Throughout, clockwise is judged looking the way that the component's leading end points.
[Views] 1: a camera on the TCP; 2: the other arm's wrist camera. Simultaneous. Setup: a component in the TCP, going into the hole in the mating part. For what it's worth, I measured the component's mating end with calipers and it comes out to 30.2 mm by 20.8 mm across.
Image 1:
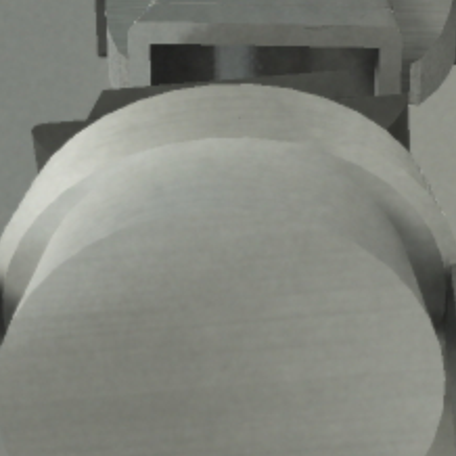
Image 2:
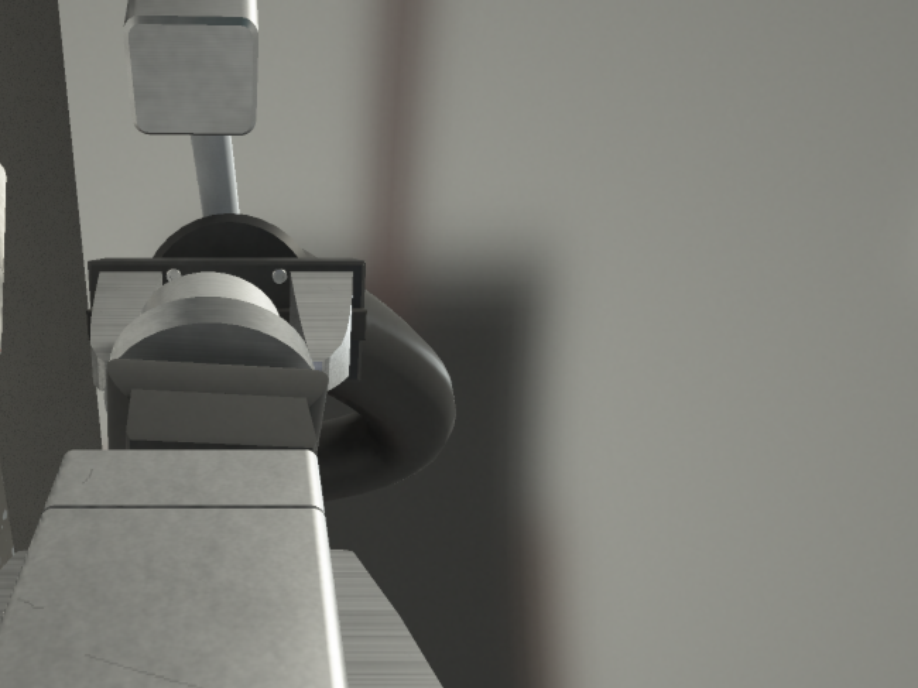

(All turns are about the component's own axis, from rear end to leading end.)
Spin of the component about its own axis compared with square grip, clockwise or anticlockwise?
anticlockwise
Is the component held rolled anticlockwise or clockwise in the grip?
anticlockwise
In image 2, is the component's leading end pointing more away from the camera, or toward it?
toward
